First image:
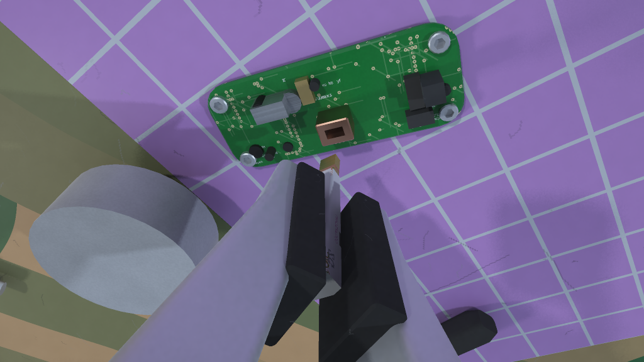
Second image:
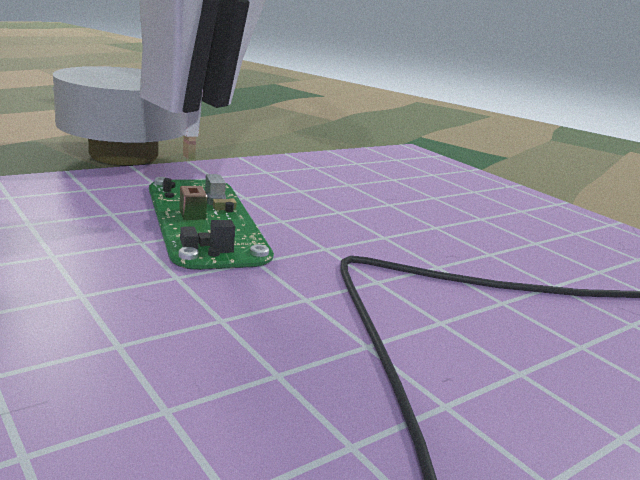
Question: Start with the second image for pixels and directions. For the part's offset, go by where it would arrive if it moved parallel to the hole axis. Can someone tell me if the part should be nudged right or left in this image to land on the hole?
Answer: It should be nudged right.

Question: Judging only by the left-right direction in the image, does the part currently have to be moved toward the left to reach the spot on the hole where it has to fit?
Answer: No

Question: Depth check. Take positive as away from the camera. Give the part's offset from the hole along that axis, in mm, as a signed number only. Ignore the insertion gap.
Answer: +0.9

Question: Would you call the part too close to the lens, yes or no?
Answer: No

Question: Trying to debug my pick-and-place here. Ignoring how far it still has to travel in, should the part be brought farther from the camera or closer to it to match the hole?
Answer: Closer
